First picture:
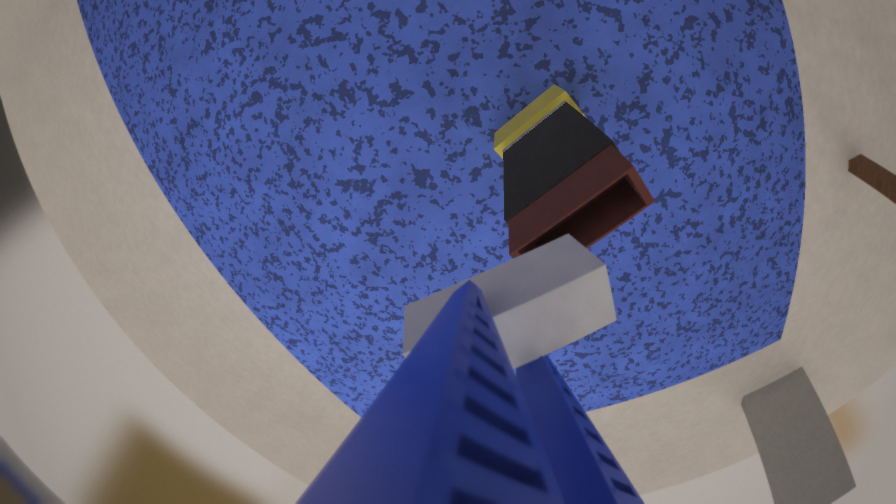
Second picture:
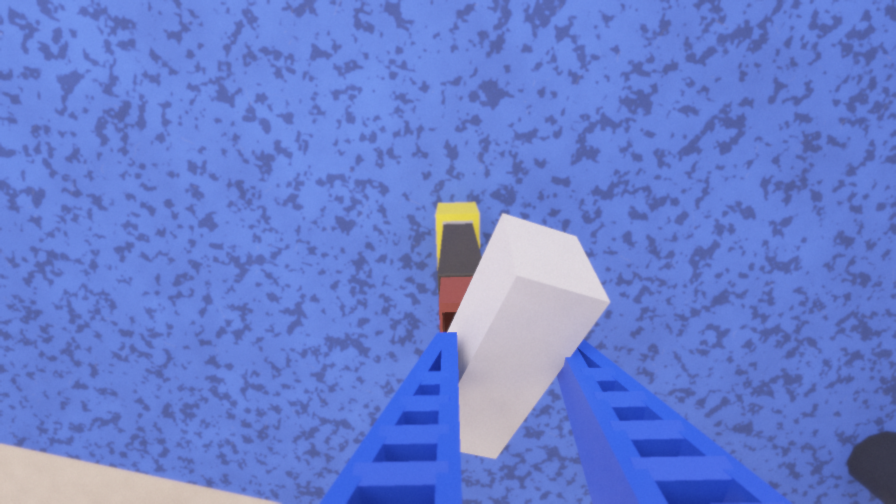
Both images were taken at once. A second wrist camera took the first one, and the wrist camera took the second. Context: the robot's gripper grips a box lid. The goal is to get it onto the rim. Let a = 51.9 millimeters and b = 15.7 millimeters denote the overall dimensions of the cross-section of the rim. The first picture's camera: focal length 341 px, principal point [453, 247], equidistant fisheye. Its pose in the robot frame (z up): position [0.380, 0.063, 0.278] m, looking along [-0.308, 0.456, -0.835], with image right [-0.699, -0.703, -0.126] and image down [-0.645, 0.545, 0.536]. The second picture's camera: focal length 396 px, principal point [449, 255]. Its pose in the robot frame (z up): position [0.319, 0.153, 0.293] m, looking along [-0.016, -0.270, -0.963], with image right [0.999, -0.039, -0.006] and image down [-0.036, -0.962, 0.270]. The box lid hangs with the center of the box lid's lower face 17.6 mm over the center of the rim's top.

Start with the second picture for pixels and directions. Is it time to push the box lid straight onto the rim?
Not yet. Tilt the box lid's tail end 2° to the right and 17° nearer to the camera, pivoting on its leading end. Roll it 21° anticlockwise, as seen from its tail end. Move the box lid 11.0 mm to the left and 29.8 mm further from the camera. Then slide it straight on.
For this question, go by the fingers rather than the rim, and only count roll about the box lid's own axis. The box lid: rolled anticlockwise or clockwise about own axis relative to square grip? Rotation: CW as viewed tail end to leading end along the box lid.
Clockwise
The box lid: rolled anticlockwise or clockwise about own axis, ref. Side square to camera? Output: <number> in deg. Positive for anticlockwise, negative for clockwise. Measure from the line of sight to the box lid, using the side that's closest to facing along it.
-28
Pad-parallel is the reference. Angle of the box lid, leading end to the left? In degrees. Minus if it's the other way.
-1
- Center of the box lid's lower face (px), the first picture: [497, 294]
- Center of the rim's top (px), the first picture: [582, 228]
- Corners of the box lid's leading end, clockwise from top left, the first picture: [404, 305], [567, 233], [581, 281], [430, 348]
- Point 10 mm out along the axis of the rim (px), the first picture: [588, 244]
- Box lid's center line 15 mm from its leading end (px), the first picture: [508, 320]
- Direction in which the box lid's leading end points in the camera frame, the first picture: [-0.10, -0.36, 0.93]
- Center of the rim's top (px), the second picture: [465, 375]
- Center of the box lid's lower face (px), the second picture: [494, 310]
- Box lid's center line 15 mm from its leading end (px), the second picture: [500, 352]
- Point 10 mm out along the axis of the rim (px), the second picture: [466, 394]
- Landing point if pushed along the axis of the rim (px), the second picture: [488, 287]
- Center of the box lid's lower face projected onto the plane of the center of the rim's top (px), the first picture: [498, 262]
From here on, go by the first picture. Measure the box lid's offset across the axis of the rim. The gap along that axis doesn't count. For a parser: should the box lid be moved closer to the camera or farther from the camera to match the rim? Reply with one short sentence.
It should be moved closer to the camera.
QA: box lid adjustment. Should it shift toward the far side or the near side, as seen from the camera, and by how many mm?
Near side, 8.0 mm
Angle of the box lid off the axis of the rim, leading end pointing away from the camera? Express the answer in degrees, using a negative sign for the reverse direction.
8
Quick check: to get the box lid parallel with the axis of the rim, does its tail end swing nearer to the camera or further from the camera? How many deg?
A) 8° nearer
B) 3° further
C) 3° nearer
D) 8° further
D
